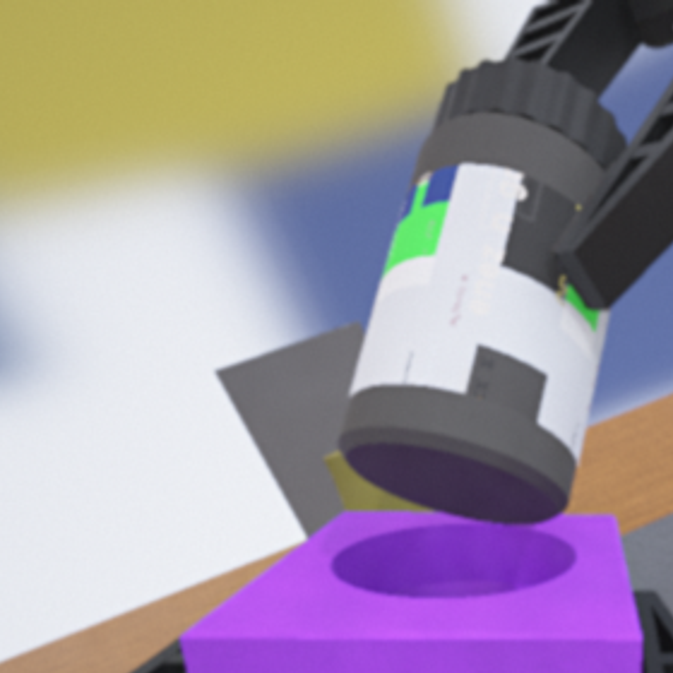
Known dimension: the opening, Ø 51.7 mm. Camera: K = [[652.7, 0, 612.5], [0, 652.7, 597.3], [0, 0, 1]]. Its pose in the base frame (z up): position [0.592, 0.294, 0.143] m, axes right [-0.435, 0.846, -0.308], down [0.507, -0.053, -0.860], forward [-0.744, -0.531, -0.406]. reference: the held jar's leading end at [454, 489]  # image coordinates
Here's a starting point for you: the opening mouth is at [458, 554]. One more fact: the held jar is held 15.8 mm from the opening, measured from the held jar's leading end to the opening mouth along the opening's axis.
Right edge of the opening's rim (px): [575, 550]
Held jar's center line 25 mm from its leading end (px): [482, 376]
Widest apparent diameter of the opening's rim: 246 px
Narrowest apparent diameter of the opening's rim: 74 px
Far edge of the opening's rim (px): [456, 523]
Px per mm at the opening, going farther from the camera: 1.4
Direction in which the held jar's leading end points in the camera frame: [-0.18, 0.97, -0.18]
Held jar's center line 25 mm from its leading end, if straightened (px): [446, 356]
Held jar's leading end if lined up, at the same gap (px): [454, 482]
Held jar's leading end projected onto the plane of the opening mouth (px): [459, 565]

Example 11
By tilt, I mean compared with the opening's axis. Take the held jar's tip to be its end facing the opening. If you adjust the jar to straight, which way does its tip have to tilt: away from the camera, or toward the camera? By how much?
Away from the camera, 30 degrees

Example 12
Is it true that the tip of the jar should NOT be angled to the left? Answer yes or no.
yes

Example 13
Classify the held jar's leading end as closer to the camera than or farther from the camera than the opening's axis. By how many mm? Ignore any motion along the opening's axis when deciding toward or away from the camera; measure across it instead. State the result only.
6.9 mm closer

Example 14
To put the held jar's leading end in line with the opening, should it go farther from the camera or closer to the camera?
Farther

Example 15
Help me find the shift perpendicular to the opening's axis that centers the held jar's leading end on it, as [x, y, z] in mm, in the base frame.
[-5.2, -4.6, 0.2]

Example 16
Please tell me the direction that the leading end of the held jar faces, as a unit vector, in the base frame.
[0.70, -0.11, -0.70]

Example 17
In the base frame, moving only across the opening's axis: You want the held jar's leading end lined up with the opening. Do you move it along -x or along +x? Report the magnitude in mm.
5.2 mm -x
